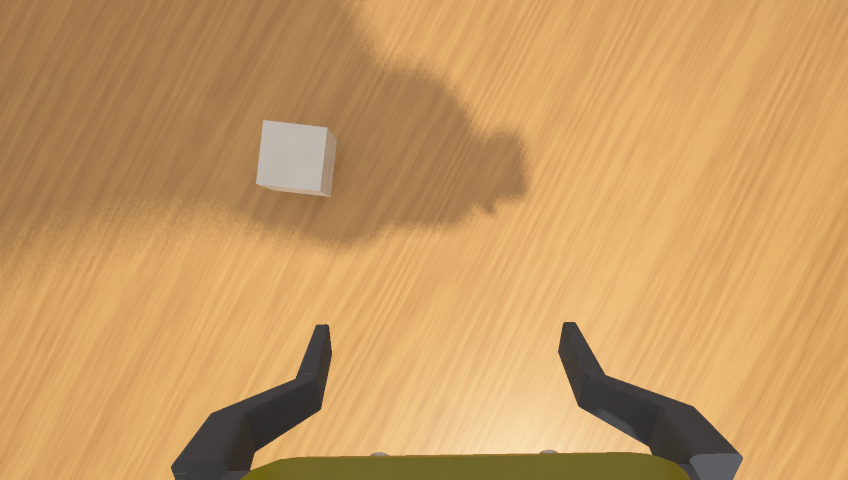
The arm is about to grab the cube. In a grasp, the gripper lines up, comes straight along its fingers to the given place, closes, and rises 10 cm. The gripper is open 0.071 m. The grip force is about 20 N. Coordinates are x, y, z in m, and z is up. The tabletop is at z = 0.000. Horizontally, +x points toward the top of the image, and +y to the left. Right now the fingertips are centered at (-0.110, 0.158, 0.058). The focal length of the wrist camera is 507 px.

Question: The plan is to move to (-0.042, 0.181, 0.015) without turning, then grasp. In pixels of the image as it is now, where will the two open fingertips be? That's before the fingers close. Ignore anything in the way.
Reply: (290, 144) and (470, 144)

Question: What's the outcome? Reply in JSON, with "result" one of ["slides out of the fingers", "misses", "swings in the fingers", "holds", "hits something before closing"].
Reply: {"result": "hits something before closing"}

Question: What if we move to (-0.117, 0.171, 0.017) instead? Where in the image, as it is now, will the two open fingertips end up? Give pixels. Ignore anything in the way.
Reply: (314, 338) and (496, 336)

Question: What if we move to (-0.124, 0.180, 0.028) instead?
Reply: (283, 363) and (477, 361)
